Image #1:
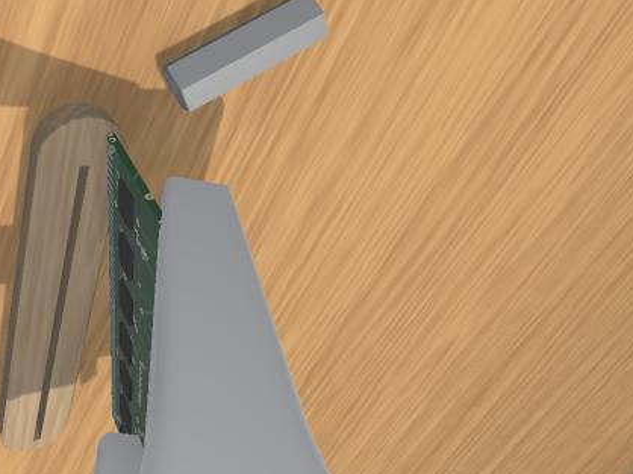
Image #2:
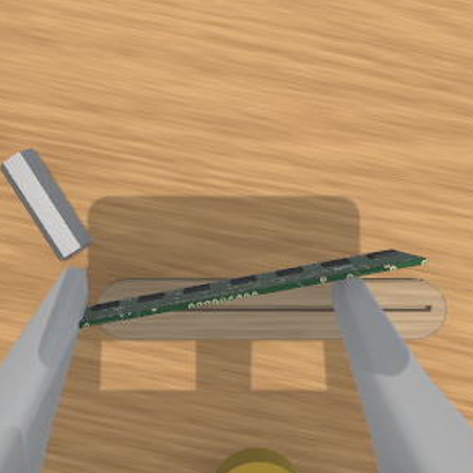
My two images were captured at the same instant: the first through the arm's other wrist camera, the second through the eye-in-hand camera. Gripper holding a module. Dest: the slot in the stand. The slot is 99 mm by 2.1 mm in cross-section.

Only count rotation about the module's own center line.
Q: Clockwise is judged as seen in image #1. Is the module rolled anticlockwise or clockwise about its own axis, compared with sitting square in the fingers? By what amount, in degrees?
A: 10.6 degrees anticlockwise

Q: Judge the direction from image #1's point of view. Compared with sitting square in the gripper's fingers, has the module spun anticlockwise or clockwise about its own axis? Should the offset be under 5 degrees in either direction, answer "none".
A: Anticlockwise

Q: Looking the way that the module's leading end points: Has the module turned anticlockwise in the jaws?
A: Yes
